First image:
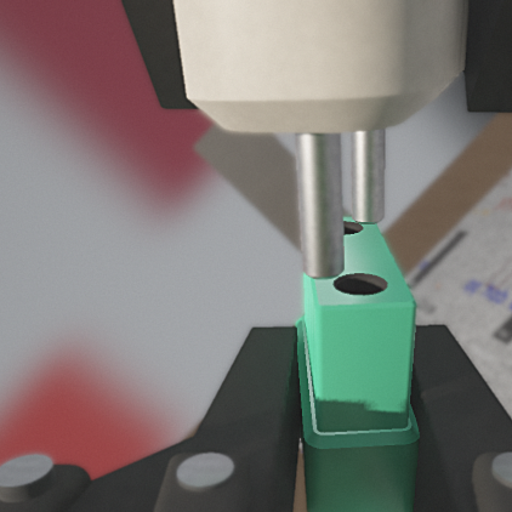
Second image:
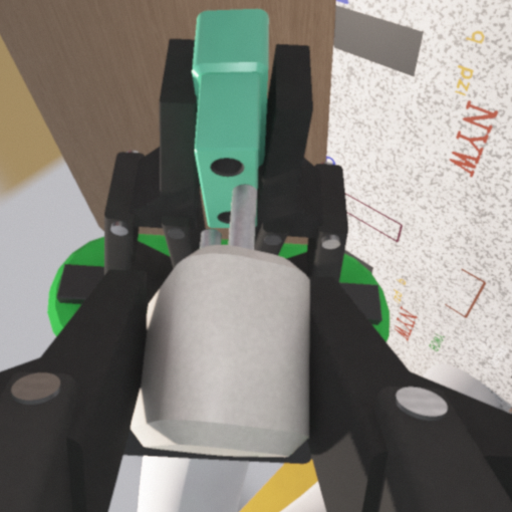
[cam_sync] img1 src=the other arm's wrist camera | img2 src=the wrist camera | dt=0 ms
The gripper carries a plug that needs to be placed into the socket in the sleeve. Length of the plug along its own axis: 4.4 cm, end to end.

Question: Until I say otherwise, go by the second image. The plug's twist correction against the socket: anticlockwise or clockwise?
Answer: The twist correction is anticlockwise.
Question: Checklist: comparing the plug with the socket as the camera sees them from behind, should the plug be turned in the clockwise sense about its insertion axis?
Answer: No
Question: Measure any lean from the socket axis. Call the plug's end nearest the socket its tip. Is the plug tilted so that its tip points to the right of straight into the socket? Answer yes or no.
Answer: yes
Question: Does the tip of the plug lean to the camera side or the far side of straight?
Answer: It leans to the far side, by 2°.
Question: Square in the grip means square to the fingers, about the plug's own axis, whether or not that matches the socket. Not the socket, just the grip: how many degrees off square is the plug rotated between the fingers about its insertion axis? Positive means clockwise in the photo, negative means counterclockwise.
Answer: 17°
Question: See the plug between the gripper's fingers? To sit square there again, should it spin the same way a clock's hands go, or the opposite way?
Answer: It should spin the opposite way to a clock's hands, by 17°.
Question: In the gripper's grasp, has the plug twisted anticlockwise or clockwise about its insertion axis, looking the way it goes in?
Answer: Clockwise
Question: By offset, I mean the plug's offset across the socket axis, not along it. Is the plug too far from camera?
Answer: Yes
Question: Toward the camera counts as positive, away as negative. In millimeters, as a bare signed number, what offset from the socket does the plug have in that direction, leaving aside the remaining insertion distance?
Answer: -3.0
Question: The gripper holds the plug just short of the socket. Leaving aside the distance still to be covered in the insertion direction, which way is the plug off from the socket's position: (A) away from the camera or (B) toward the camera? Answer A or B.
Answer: A
